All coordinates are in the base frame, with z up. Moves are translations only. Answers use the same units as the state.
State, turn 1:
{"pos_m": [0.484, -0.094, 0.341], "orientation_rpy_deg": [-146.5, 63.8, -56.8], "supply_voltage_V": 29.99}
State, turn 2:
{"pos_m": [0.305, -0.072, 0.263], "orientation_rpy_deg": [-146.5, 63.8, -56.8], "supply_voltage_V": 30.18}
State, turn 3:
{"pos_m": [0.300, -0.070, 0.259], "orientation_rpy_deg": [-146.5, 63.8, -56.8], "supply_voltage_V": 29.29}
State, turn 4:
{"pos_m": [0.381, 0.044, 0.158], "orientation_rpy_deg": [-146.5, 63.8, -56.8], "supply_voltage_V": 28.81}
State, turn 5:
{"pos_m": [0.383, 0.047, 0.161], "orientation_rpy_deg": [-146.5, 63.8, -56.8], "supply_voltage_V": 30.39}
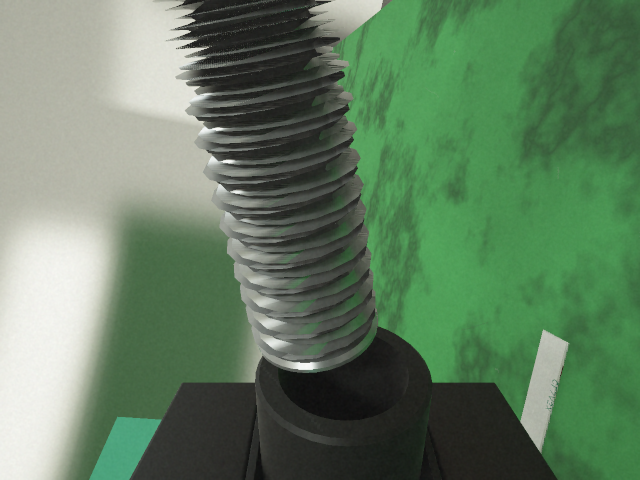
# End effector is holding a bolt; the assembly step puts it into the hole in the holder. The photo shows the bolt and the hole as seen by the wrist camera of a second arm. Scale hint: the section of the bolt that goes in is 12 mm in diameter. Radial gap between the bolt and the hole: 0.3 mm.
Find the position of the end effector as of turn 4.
[0.381, 0.044, 0.158]
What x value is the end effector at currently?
0.383
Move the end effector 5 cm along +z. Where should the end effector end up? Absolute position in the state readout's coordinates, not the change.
[0.383, 0.047, 0.211]
